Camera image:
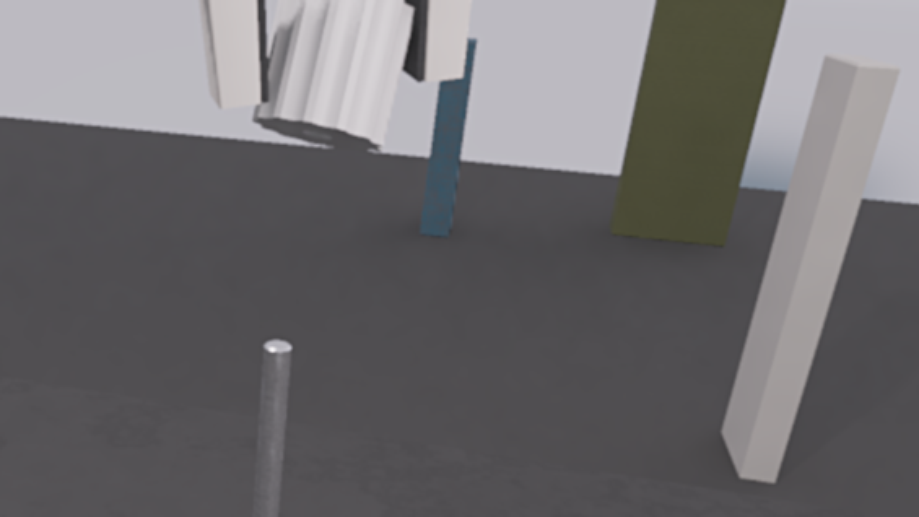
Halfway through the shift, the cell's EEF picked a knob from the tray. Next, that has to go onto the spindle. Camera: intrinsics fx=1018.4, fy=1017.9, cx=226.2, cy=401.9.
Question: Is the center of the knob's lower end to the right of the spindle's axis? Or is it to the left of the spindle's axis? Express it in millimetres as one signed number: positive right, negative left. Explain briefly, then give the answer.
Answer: Bottom at [317, 134], spindle at [278, 344]
Gap along the axis ≈ 37.7 mm
Pushed straight on, it lands at [301, 332]
Its miss has a component of 22.3 px right
Scale that way ≈ 5.24 px/mm
Offset = 22.3 / 5.24 = 4.3 mm
Final answer: 4.3
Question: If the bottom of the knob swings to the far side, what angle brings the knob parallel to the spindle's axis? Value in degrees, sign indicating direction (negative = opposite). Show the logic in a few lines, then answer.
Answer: If it were straight, the knob would be seen about 81° from end-on
It's seen about 99° from end-on
Its back end leans 99 - 81 = 18° to the far side, so its bottom points to the near side
Final answer: 18
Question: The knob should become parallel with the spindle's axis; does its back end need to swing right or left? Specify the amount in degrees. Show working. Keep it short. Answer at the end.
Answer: Bottom at [317, 134]
20 mm back along its center line: [343, 22]
If it were straight, that would be at [327, 16]
The difference has a component of 17.2 px right
At about 5.76 px/mm, that's 17.2 / 5.76 = 3.0 mm
Its back end leans asin(3.0 / 20) = 9° that way, so its bottom points left
Final answer: left, 9°
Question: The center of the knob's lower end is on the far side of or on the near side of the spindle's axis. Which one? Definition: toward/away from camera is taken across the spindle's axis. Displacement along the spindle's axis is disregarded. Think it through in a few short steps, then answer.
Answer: Bottom at [317, 134], spindle at [278, 344]
Gap along the axis ≈ 37.7 mm
Pushed straight on, it lands at [301, 332]
Its miss has a component of 14.5 px to the far side
Scale that way ≈ 1.83 px/mm
Offset = 14.5 / 1.83 = 7.9 mm
Final answer: far side
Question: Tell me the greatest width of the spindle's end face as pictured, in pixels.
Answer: 27 px
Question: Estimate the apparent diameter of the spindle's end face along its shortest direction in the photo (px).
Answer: 10 px
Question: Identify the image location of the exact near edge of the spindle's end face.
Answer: [277, 349]
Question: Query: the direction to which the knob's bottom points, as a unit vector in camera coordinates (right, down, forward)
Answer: [-0.22, 0.97, 0.12]
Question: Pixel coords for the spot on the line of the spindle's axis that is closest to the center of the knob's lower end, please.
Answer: [292, 141]
